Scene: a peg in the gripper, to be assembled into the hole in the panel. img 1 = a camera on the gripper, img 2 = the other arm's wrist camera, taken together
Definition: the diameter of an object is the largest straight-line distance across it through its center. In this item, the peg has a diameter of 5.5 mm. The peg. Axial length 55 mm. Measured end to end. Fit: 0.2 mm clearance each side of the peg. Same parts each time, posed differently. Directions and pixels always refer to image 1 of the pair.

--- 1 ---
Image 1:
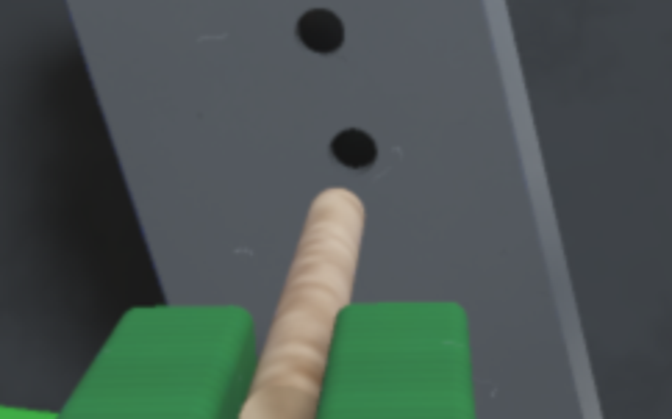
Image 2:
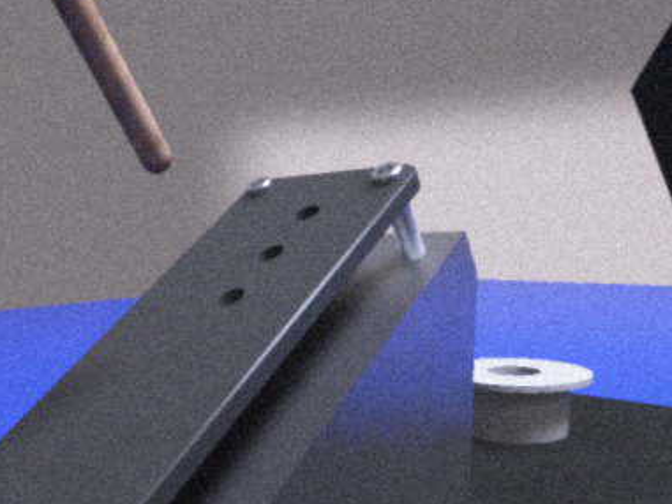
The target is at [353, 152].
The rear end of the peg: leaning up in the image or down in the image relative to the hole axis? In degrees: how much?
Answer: 0 degrees

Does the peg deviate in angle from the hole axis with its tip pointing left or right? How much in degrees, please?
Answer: 0 degrees
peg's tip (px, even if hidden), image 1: [338, 209]

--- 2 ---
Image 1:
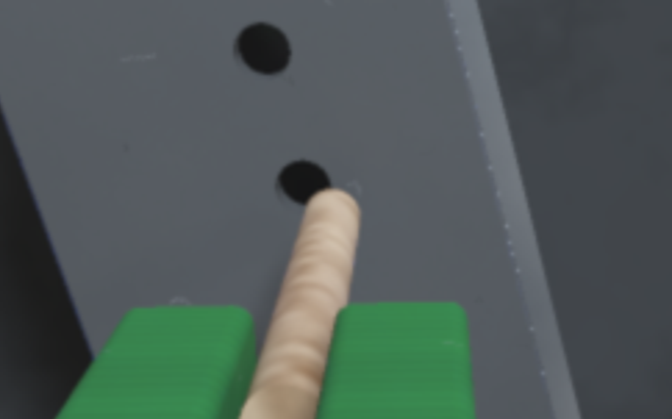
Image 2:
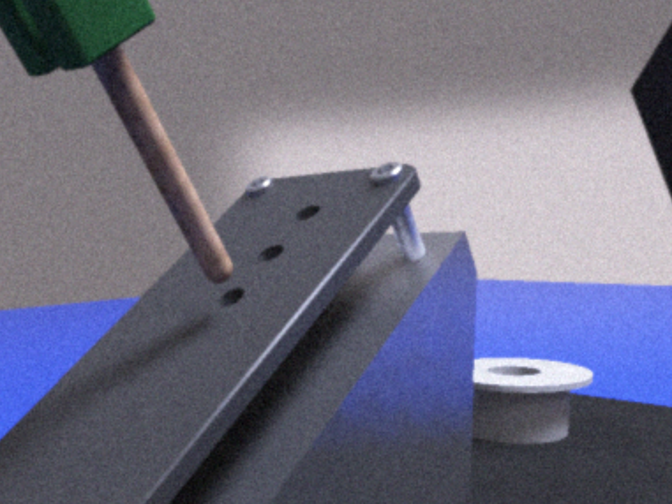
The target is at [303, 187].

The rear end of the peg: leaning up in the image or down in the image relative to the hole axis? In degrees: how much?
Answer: 0 degrees

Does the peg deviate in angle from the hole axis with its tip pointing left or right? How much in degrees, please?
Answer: left, 1 degree
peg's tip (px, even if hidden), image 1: [333, 210]

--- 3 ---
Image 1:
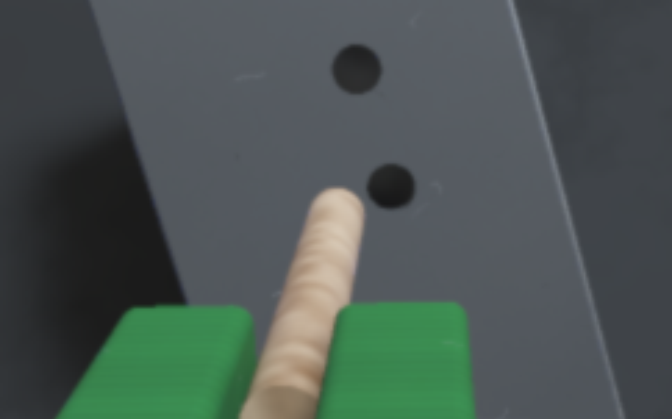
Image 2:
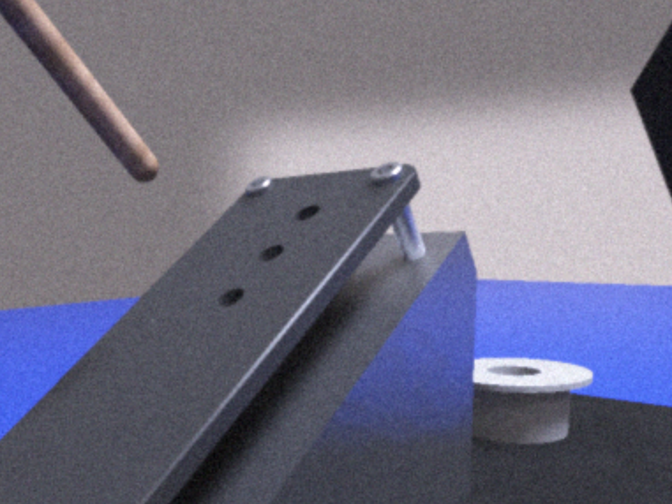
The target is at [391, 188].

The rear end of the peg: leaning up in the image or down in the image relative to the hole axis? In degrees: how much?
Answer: down, 9 degrees

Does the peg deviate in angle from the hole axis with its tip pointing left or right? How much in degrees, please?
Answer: right, 3 degrees
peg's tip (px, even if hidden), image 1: [338, 209]

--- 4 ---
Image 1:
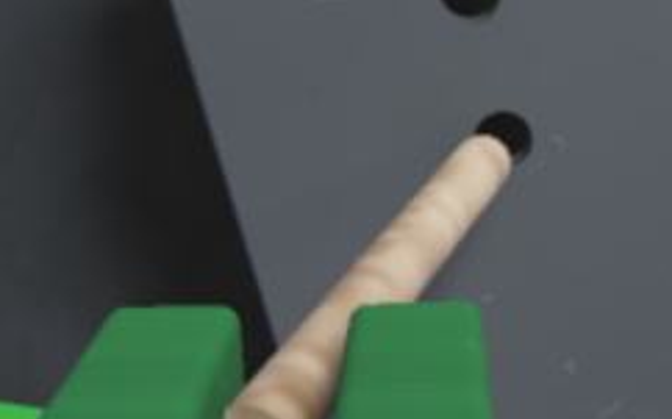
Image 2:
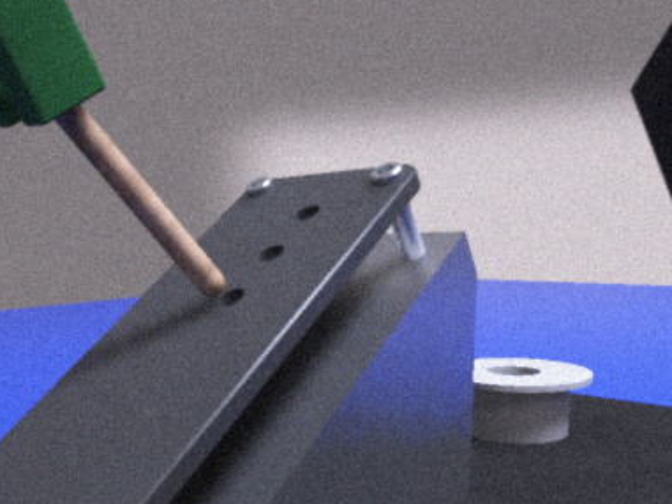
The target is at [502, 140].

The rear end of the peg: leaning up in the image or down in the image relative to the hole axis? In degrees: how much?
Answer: down, 5 degrees

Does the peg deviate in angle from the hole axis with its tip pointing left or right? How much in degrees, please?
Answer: right, 18 degrees
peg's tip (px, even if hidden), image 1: [489, 155]

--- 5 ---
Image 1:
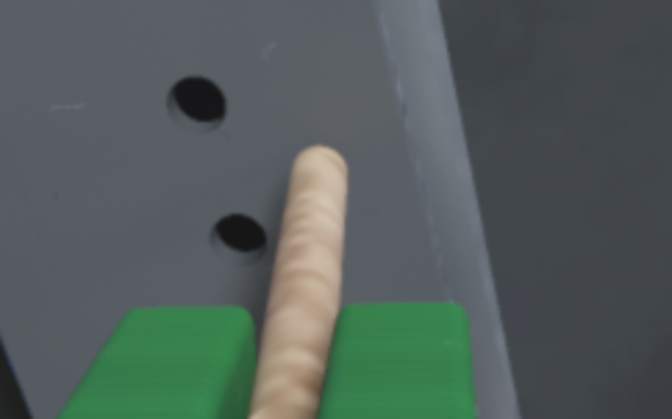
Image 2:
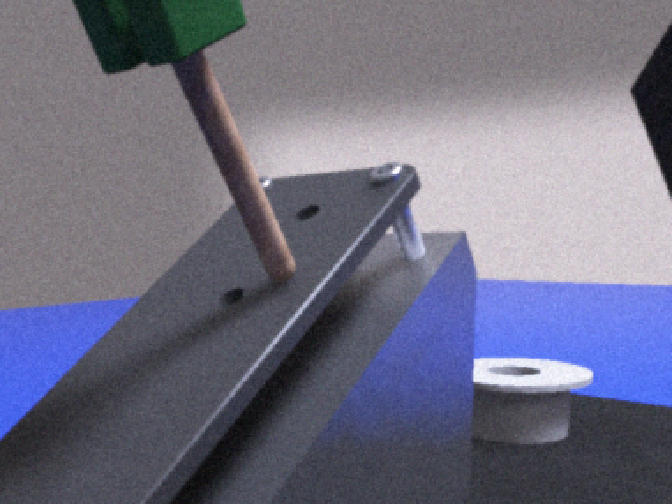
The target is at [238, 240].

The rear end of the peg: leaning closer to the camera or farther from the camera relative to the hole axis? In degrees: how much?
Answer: closer, 1 degree

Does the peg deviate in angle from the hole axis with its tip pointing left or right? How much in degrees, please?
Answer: left, 2 degrees
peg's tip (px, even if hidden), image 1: [320, 166]

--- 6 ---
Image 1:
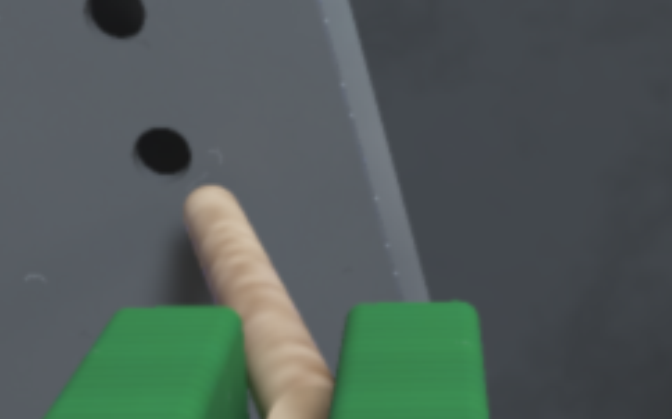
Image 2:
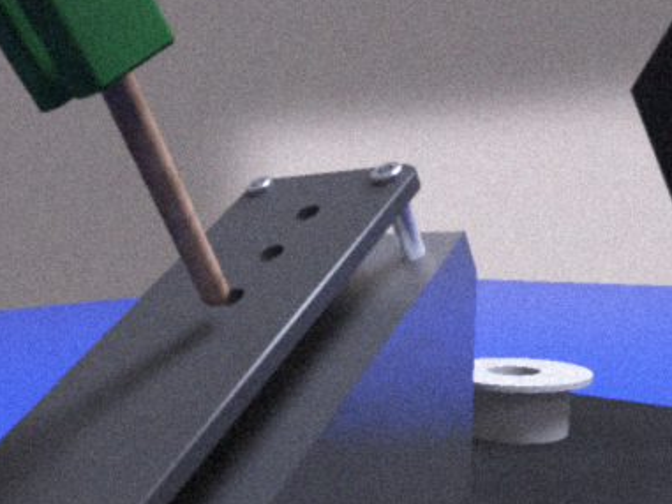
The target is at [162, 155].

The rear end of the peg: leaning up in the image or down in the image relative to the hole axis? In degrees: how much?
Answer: down, 1 degree

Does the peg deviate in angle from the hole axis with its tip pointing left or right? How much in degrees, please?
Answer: left, 10 degrees
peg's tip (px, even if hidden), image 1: [208, 207]
